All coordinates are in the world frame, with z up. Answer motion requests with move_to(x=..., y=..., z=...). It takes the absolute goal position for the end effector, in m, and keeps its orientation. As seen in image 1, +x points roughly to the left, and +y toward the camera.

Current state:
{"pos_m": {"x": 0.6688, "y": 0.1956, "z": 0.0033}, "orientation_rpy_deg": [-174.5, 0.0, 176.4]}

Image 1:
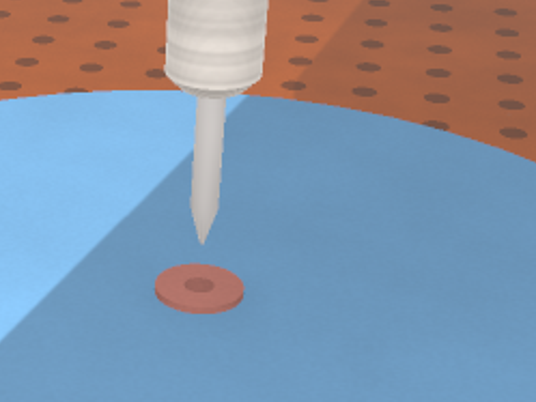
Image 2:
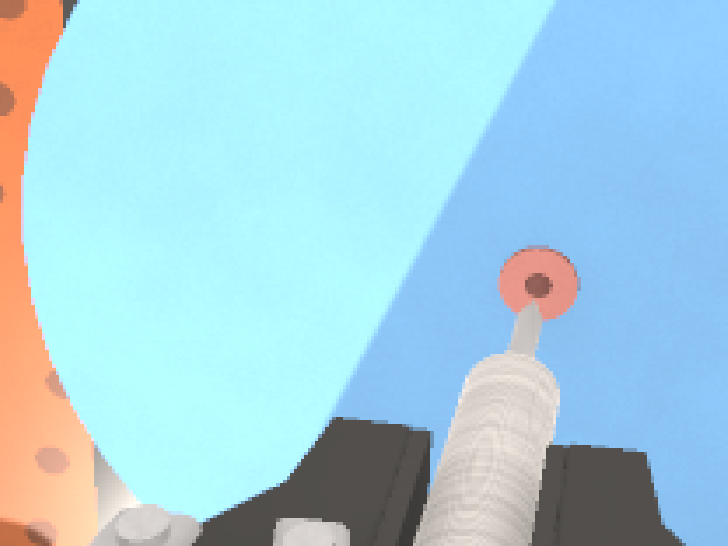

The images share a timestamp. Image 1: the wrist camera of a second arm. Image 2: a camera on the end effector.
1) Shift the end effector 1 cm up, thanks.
move_to(x=0.6688, y=0.1956, z=0.0133)
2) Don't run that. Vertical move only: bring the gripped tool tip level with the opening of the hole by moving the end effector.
move_to(x=0.6688, y=0.1956, z=-0.0032)
